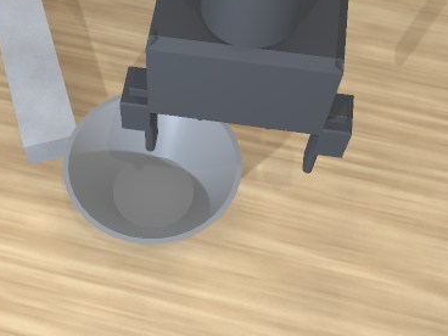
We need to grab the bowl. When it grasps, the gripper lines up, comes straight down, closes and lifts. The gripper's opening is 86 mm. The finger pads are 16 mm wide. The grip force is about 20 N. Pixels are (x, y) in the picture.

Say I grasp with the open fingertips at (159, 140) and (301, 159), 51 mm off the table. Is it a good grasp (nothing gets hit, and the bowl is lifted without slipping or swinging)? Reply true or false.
false
